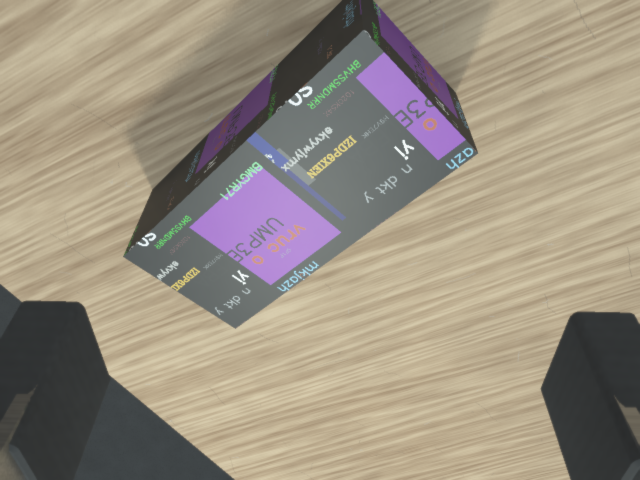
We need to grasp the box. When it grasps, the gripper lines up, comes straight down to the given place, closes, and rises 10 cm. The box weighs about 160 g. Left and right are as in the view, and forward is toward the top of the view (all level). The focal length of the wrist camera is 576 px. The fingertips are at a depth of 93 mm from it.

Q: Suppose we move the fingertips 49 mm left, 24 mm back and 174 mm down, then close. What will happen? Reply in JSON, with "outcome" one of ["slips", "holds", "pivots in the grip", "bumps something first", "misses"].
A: {"outcome": "bumps something first"}
